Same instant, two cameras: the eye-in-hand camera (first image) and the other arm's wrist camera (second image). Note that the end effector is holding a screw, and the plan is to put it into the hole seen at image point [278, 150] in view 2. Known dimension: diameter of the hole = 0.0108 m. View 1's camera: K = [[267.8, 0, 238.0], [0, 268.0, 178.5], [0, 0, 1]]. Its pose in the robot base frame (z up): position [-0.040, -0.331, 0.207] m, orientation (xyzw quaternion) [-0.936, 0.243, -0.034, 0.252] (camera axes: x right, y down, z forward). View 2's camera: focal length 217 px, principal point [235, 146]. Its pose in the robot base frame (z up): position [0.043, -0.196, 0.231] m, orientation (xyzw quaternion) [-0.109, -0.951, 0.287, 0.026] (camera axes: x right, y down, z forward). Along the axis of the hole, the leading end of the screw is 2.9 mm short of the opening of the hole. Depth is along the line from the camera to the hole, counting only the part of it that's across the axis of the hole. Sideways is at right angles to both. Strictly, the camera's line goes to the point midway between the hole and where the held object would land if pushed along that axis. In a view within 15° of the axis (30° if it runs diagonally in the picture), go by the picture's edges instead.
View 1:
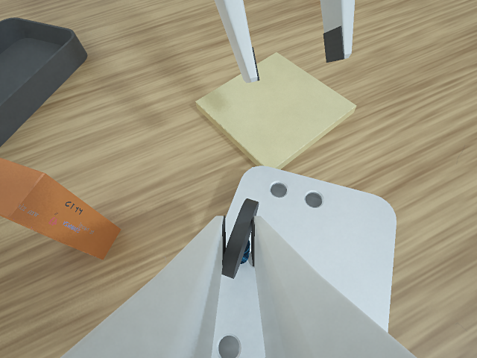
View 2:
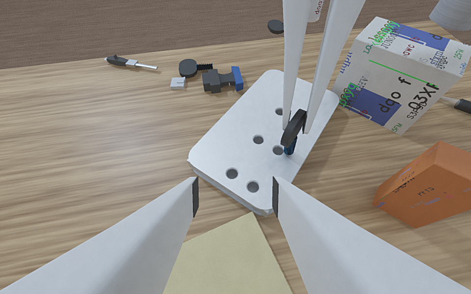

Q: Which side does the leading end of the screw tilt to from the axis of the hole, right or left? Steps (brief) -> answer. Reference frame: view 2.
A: Leading end at [288, 151]
30 mm back along its center line: [293, 132]
If it were straight, that would be at [295, 132]
The difference has a component of 2.1 px left
At about 1.2 px/mm, that's 2.1 / 1.2 = 1.8 mm
Its tail end leans asin(1.8 / 30) = 3° that way, so its leading end points right
Final answer: right

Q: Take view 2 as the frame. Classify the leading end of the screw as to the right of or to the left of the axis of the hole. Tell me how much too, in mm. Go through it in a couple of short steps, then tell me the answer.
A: Leading end at [288, 151], hole at [278, 150]
Gap along the axis ≈ 2.9 mm
Pushed straight in, it lands at [288, 152]
Its miss has a component of 9.9 px right
Scale that way ≈ 1.04 px/mm
Offset = 9.9 / 1.04 = 9.5 mm
Final answer: 9.5 mm right
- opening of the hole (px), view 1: [257, 257]
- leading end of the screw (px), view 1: [240, 255]
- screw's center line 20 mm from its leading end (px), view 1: [240, 245]
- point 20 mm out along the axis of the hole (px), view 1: [257, 248]
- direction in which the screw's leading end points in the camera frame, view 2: [0.07, 0.56, 0.82]
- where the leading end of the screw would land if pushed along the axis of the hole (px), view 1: [240, 256]
